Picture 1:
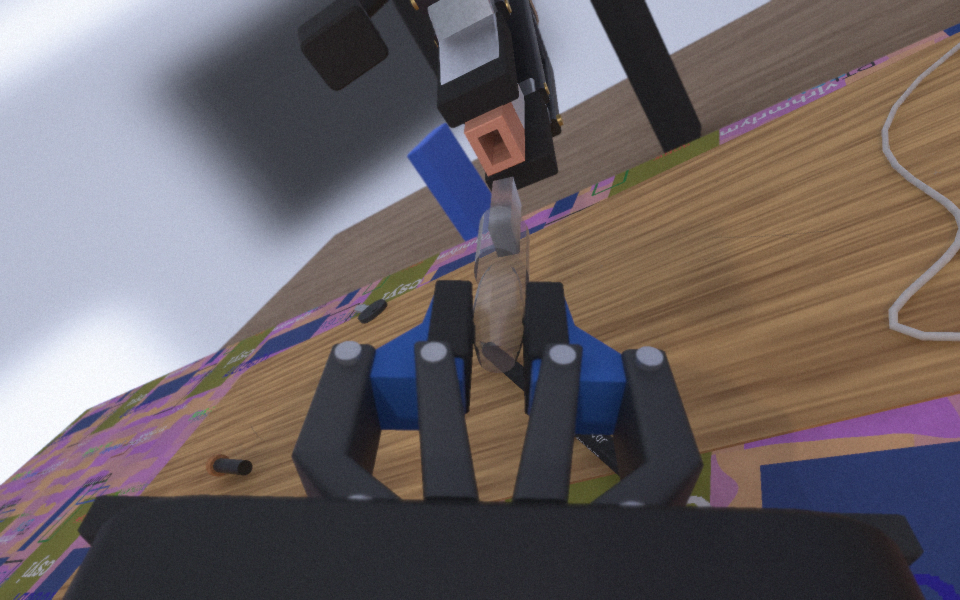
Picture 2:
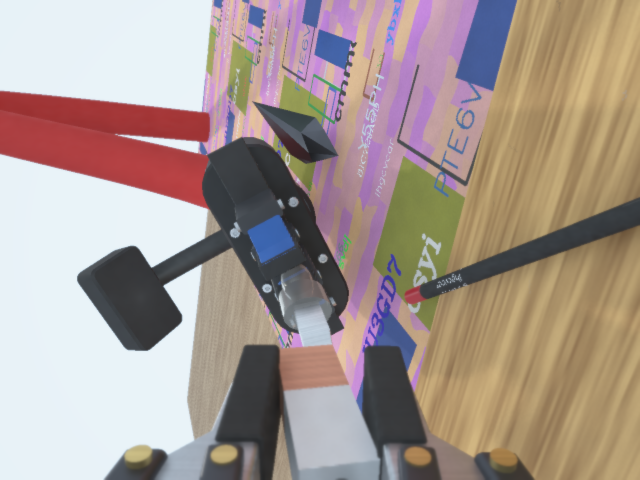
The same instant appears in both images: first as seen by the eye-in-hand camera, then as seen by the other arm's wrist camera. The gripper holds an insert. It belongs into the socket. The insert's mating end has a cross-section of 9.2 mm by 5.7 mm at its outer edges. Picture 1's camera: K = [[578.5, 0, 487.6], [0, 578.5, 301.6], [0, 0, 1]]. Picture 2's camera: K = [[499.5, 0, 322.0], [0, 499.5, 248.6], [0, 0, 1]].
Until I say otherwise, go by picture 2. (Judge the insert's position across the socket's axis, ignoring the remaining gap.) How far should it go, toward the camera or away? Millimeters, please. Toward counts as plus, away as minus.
+3.0 mm
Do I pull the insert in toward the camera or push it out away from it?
Pull it in toward the camera, 3.0 mm.
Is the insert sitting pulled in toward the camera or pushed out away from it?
Pushed out away from the camera, 3.0 mm.
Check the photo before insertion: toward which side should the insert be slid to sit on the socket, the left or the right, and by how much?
The left, 5.9 mm
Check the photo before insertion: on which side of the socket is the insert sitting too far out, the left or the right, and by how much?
The right, 5.9 mm
